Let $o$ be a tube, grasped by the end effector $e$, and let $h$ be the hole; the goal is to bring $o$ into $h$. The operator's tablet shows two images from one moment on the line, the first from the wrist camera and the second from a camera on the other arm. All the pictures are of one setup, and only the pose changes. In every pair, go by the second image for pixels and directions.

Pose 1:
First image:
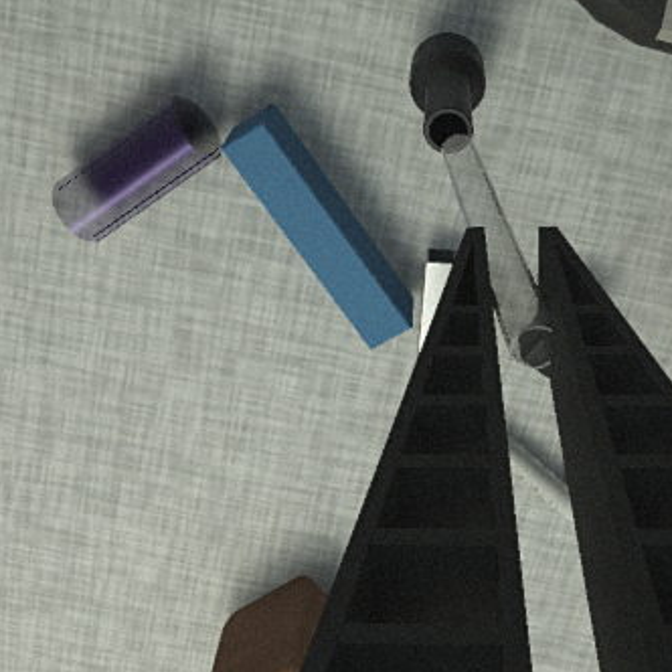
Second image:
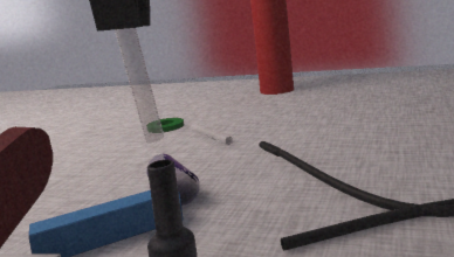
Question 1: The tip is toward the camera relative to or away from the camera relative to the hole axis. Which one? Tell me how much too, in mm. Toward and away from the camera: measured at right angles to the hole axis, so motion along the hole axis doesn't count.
Toward, 2 mm

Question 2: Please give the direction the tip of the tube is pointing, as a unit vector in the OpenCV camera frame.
[0.18, 0.95, 0.25]

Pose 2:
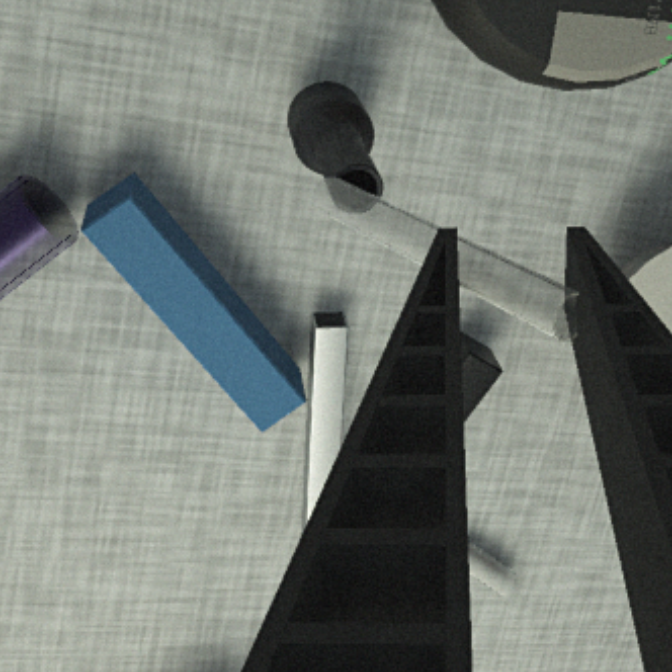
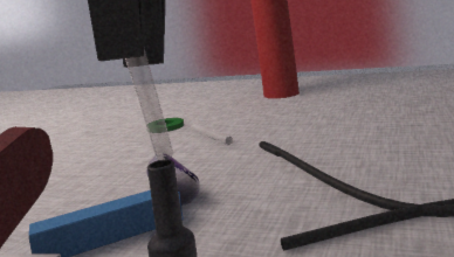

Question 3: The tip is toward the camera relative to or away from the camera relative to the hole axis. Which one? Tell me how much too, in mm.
Away, 6 mm

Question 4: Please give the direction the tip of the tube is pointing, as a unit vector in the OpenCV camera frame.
[0.10, 0.85, 0.51]

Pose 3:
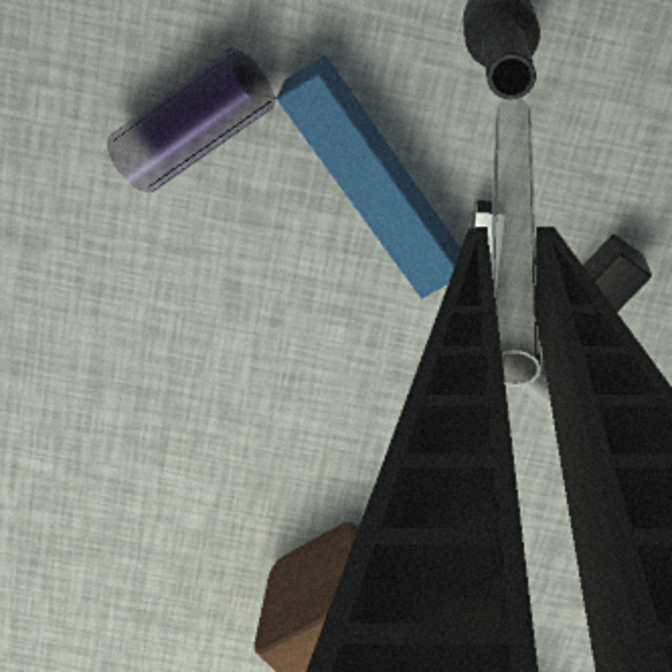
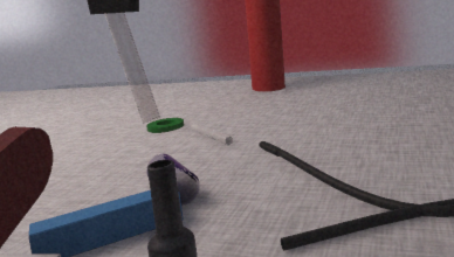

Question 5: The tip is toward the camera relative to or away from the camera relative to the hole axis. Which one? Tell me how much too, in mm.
Away, 1 mm

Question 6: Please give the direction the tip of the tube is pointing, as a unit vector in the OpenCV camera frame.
[0.32, 0.95, 0.02]

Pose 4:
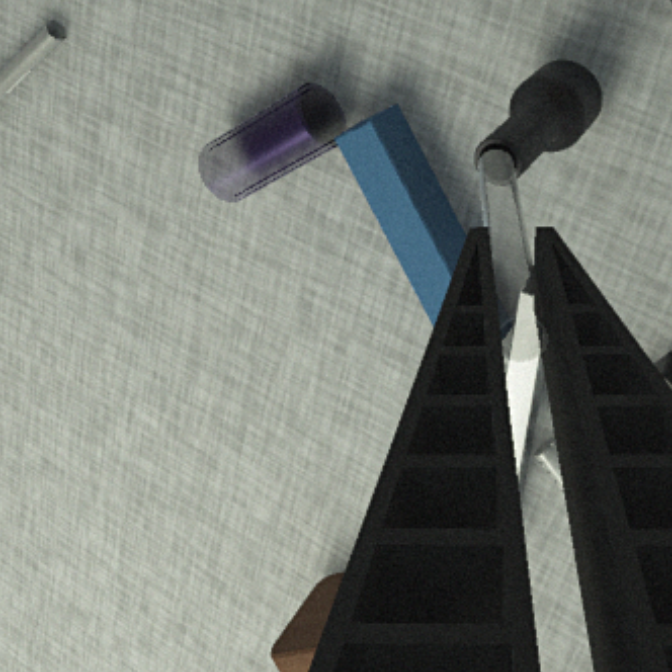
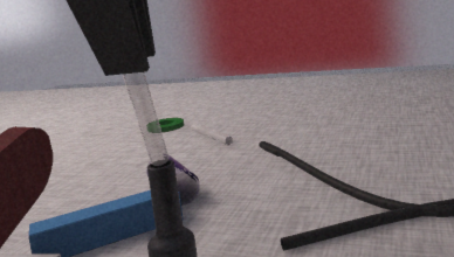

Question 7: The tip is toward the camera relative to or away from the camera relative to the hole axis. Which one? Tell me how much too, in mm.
0 mm

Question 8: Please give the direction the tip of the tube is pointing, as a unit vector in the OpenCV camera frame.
[0.11, 0.86, 0.50]

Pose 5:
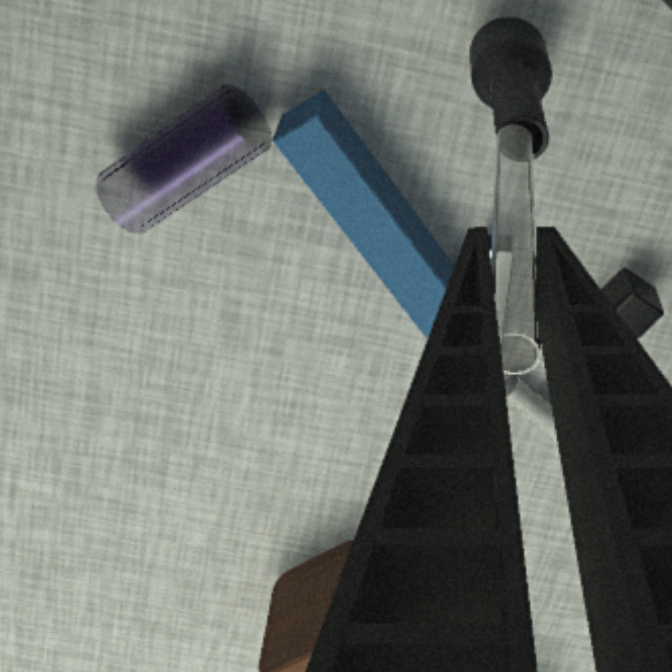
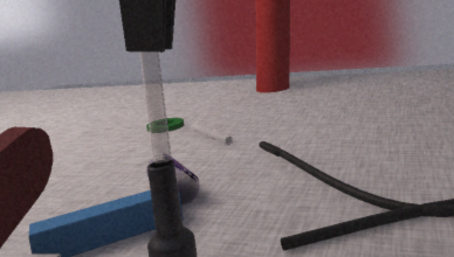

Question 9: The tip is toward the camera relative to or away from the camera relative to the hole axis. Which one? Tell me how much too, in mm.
Away, 2 mm

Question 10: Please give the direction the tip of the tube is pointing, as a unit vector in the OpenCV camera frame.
[0.11, 0.99, 0.04]

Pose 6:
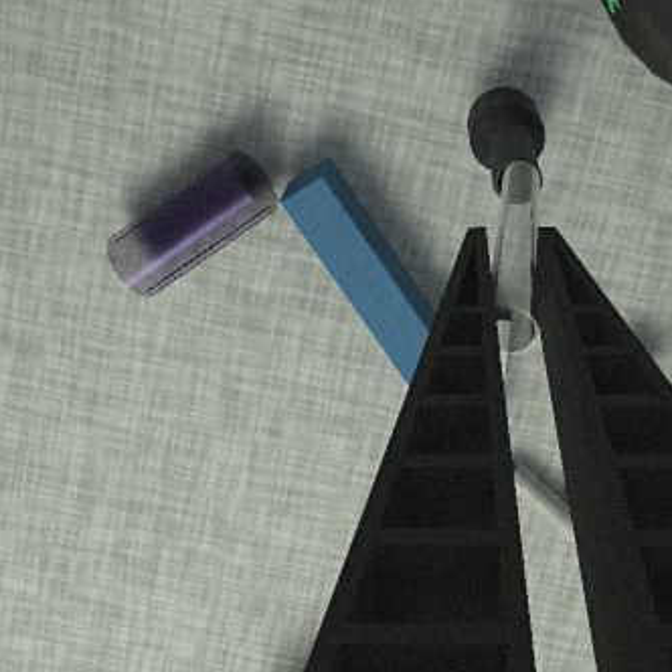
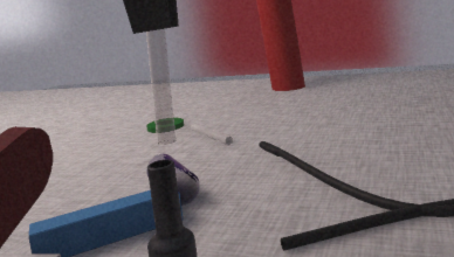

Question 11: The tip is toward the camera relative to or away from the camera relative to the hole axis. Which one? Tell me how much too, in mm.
Toward, 1 mm

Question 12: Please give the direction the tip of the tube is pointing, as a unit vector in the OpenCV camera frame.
[0.10, 1.00, 0.01]
